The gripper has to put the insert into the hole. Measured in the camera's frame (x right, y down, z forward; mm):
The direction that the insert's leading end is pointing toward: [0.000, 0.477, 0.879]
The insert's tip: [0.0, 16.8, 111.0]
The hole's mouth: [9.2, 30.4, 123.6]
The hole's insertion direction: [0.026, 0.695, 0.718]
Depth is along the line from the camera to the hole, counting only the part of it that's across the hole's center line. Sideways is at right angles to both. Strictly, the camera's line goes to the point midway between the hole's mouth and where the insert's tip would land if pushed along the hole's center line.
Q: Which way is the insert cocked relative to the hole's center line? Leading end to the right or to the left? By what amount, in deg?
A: 2° left
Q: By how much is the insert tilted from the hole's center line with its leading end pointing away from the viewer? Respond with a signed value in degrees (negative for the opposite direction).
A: 16
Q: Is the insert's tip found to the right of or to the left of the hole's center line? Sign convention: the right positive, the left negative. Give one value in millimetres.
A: -8.8
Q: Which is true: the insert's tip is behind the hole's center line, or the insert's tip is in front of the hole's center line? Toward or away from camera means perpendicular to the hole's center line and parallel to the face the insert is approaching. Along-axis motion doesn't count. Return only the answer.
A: behind
